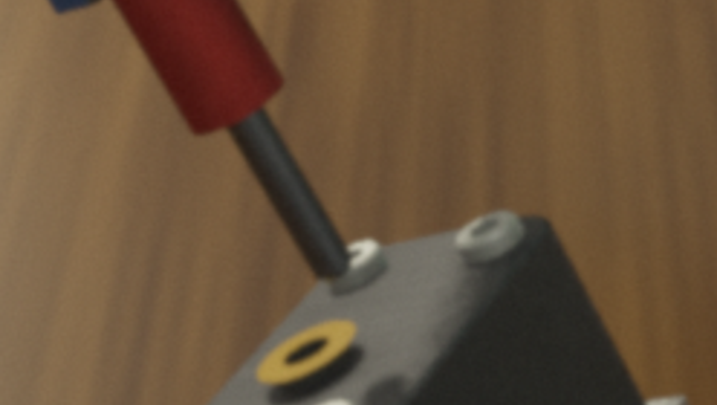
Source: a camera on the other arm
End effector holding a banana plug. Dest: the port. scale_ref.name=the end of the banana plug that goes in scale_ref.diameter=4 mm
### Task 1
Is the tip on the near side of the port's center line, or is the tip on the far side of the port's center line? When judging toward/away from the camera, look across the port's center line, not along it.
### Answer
Near side

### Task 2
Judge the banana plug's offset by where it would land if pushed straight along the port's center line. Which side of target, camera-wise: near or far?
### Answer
Near.

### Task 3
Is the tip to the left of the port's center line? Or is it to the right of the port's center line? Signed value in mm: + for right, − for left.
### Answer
6.0

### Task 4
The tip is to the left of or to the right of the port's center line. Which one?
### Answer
Right

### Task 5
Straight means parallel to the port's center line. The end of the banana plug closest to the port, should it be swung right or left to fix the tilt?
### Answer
It should be swung left.
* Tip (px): [337, 272]
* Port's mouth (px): [306, 351]
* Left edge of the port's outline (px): [283, 364]
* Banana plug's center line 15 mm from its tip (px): [254, 133]
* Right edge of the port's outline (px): [329, 339]
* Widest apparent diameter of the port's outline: 52 px
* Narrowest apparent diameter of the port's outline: 18 px
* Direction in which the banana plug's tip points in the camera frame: [0.51, 0.84, 0.18]
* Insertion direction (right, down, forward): [0.48, 0.86, 0.17]
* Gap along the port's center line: 6.5 mm
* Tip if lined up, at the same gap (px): [273, 292]
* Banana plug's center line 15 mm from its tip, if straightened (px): [259, 130]
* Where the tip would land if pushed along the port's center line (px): [371, 333]
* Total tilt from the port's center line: 2°
